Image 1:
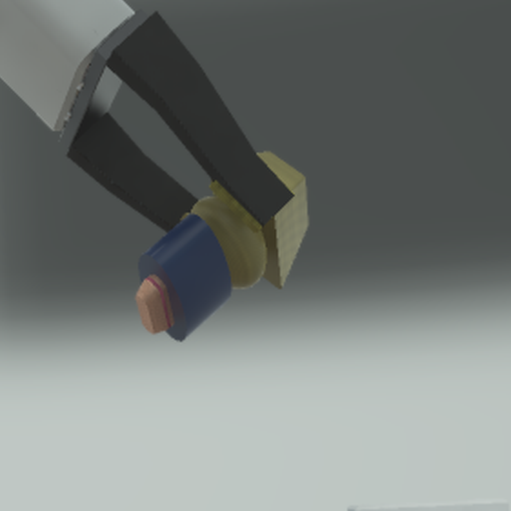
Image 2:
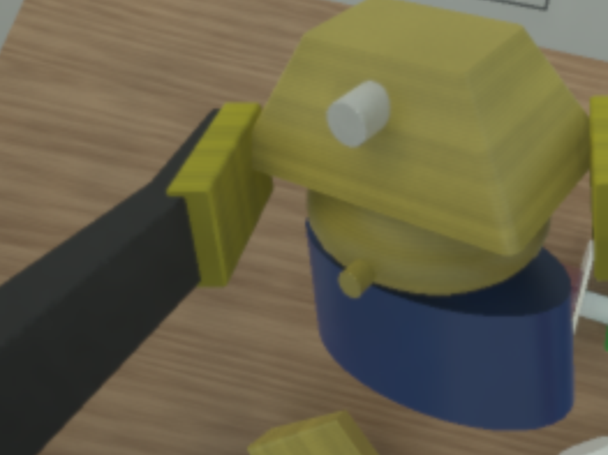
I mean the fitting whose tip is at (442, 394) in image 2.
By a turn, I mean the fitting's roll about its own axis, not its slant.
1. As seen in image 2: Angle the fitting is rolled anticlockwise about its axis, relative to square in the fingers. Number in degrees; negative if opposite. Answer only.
-28
